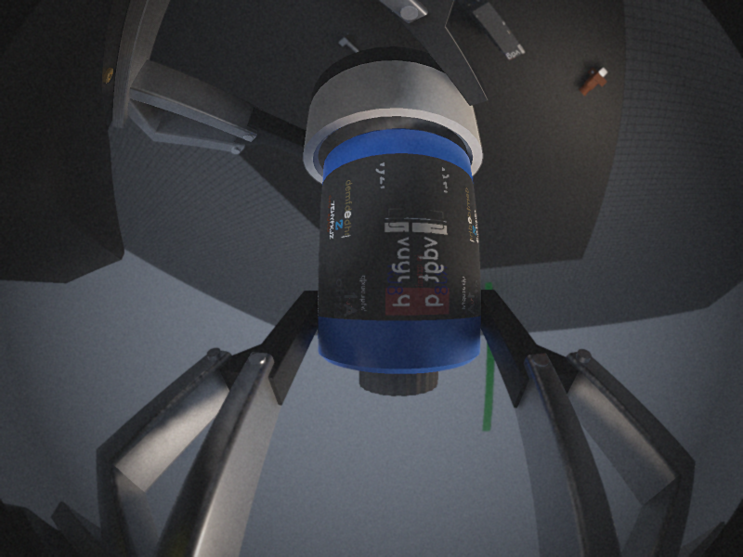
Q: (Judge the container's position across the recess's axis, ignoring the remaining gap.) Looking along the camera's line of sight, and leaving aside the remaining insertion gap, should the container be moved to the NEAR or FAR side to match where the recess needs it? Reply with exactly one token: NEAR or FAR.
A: NEAR

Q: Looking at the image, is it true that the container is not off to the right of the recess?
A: No

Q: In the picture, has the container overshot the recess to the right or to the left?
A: It has overshot to the right.

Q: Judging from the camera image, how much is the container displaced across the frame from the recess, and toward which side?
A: 2 mm toward the right
